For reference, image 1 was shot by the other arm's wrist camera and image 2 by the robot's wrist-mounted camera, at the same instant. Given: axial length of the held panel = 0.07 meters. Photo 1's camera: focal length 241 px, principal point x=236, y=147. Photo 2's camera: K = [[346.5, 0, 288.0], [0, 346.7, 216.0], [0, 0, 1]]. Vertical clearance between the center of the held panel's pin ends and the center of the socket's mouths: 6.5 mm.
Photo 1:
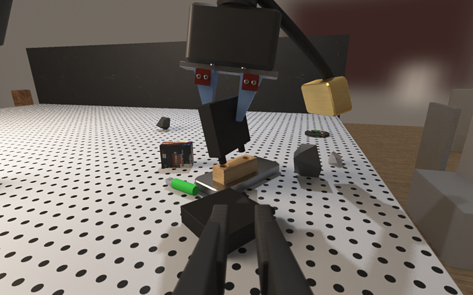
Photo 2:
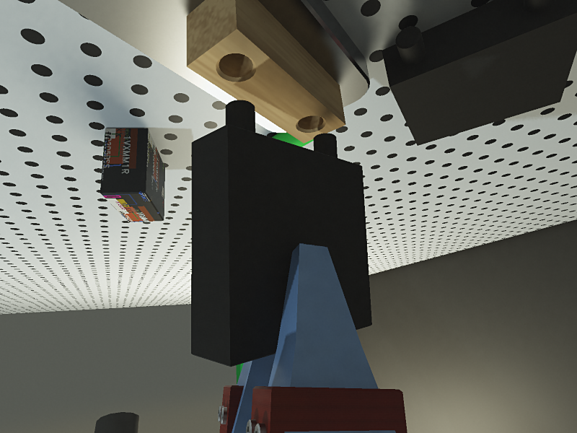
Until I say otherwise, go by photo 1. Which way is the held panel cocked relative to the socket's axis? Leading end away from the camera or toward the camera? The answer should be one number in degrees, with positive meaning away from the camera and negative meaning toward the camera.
-1
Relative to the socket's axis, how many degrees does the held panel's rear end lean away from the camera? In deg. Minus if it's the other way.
1
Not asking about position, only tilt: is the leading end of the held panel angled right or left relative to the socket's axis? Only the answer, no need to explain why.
right
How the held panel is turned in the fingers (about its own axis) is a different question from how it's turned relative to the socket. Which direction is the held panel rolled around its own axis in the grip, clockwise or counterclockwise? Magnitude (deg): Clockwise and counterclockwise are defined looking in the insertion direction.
clockwise, 27 deg
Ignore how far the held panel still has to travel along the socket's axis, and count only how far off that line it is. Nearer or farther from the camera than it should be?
nearer
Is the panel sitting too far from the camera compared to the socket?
No
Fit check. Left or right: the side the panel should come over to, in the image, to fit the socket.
Right
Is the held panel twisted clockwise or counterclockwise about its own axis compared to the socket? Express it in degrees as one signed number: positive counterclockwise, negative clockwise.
9
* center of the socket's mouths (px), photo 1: x=235, y=161
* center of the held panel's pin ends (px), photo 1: x=233, y=157
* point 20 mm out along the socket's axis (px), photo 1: x=235, y=145
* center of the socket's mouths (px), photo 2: x=278, y=100
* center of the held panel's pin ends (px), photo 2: x=287, y=123
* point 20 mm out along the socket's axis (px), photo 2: x=283, y=154
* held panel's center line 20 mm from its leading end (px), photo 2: x=289, y=181
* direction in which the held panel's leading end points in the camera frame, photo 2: [-0.03, -0.99, 0.13]
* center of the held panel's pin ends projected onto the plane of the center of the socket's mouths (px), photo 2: x=285, y=106
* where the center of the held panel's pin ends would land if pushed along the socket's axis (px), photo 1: x=233, y=162
